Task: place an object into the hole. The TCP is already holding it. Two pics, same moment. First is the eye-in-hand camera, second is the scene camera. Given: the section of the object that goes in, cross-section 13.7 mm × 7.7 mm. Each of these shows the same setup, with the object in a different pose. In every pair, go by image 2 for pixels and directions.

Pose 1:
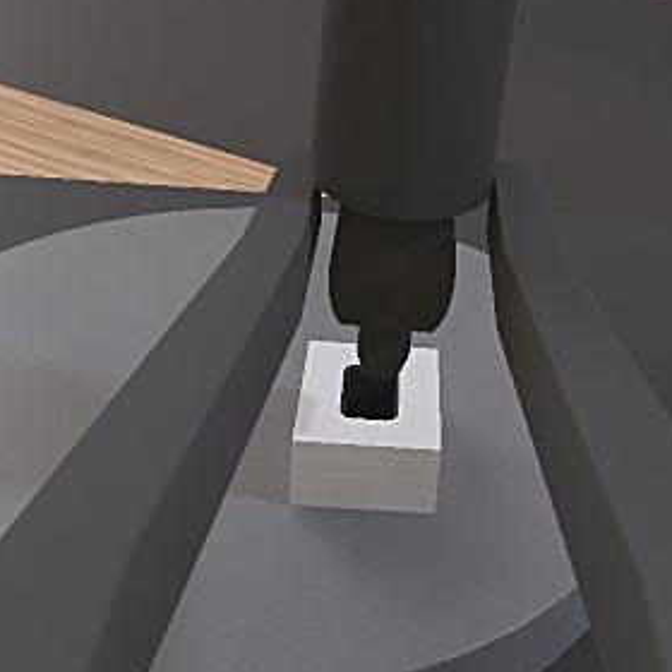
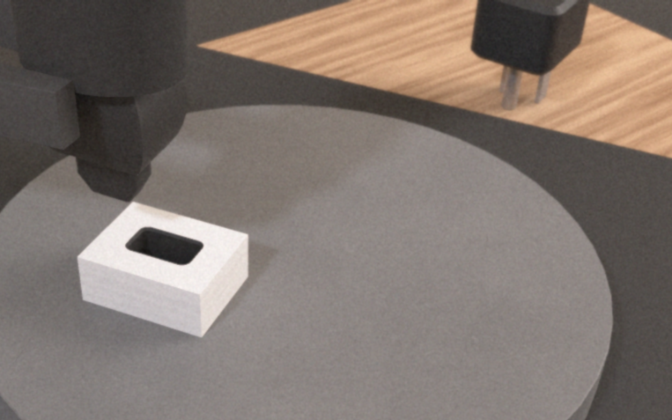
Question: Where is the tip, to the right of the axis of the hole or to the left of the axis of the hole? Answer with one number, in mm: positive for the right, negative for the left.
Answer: -8.9
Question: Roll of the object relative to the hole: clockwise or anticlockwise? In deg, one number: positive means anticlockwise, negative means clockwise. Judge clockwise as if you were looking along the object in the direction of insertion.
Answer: -1
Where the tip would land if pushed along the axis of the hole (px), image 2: [120, 236]
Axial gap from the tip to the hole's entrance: 11.8 mm

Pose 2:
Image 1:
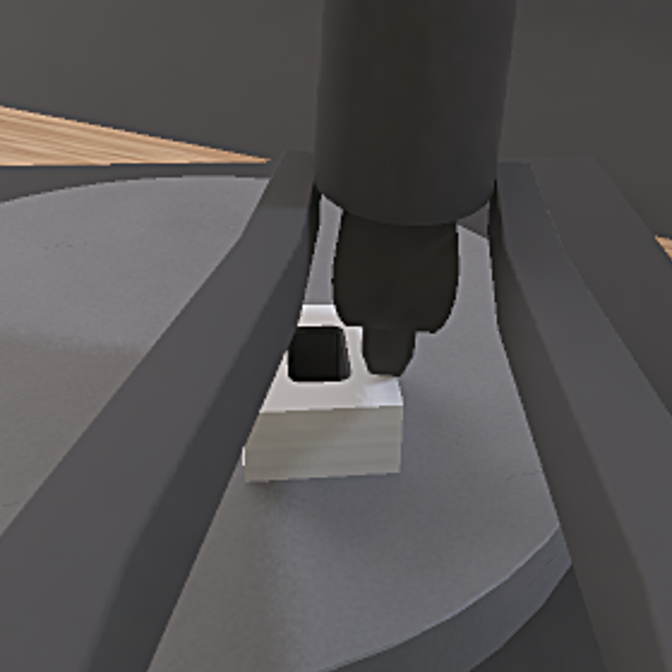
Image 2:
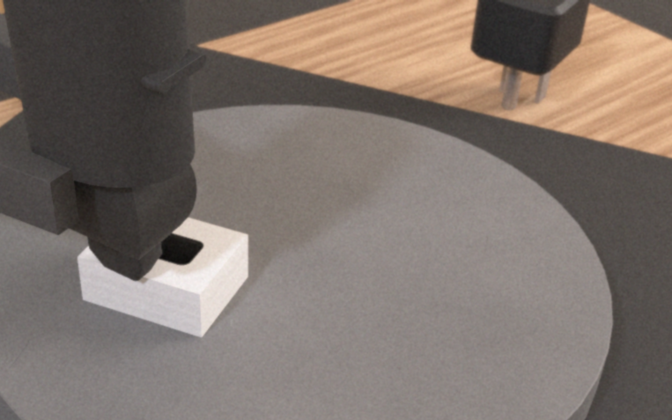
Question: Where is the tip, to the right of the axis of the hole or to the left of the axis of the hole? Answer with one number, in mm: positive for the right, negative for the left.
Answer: -7.9
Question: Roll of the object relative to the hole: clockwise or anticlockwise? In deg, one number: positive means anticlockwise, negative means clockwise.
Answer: -10
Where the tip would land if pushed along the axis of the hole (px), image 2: [127, 268]
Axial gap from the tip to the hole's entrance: 0.4 mm

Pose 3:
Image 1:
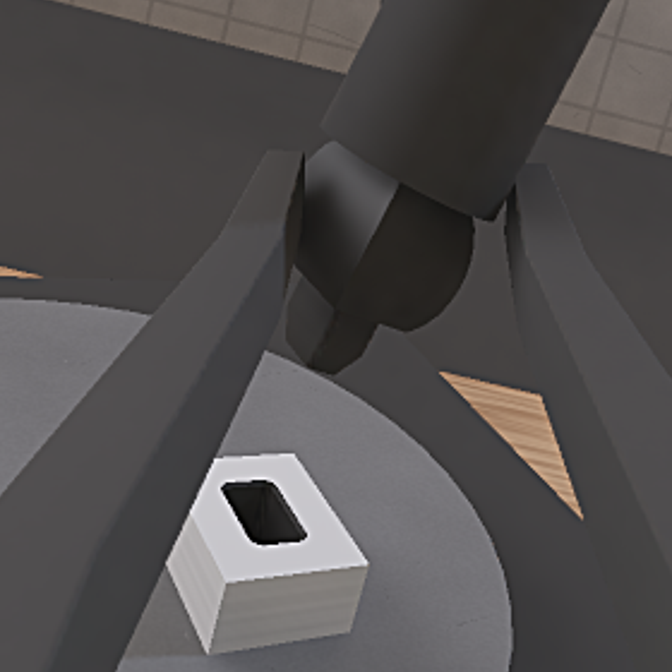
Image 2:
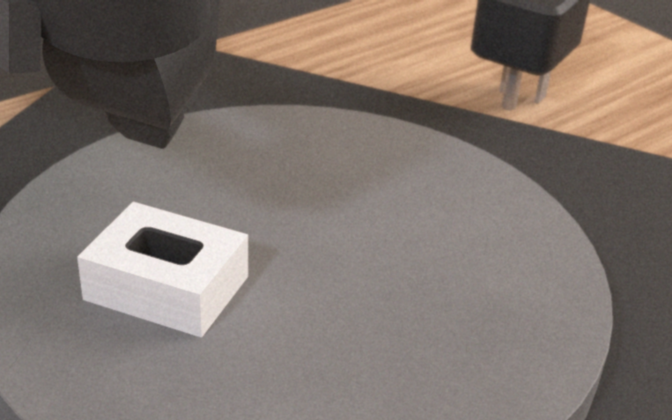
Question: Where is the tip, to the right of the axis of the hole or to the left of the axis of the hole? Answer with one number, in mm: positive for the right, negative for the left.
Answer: -1.4
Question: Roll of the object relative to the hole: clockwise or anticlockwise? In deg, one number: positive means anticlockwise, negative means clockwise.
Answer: -1
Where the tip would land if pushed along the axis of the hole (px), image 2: [157, 243]
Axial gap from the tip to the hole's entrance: 26.5 mm

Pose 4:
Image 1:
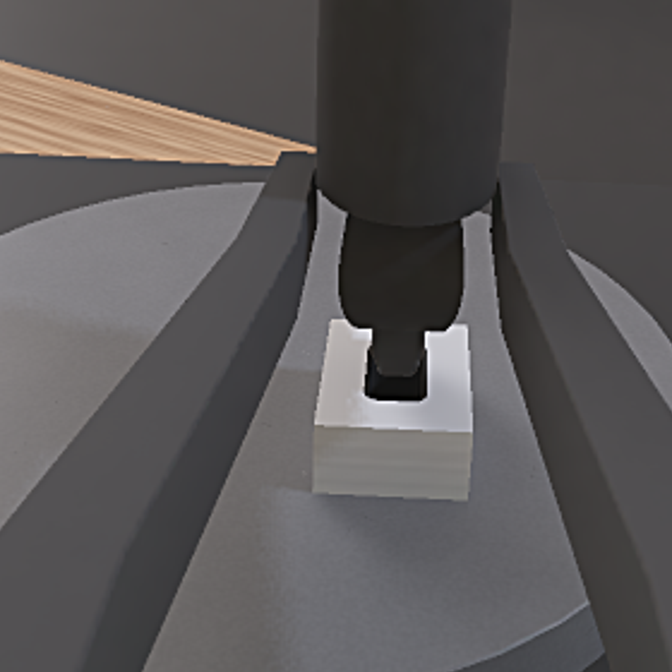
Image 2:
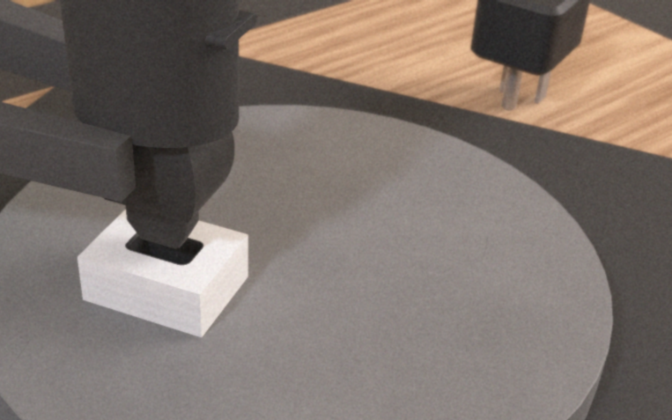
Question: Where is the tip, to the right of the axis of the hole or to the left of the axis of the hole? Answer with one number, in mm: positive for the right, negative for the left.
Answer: 0.0
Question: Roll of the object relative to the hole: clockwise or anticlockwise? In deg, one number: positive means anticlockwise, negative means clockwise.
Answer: 0
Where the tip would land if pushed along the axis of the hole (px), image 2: [164, 245]
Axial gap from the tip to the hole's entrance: 2.2 mm

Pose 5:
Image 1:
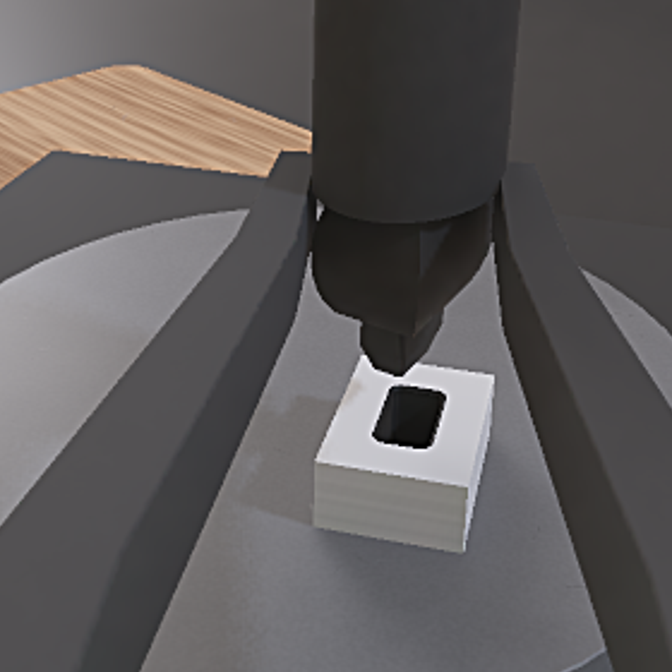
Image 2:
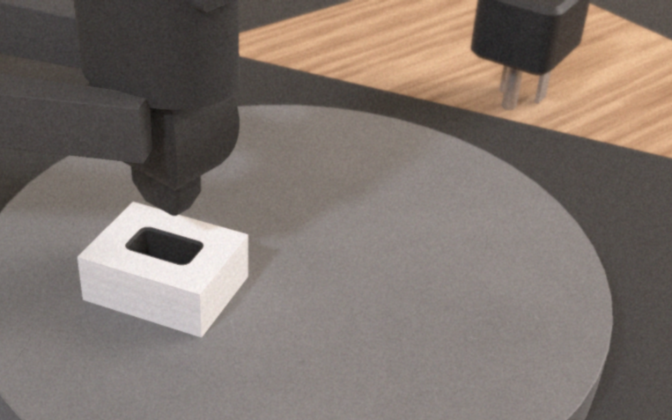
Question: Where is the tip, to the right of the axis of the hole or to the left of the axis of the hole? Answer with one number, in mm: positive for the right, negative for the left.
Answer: 1.1
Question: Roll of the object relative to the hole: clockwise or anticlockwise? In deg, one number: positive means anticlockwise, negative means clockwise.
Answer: -17
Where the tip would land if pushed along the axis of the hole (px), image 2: [169, 240]
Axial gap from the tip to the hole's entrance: 9.7 mm
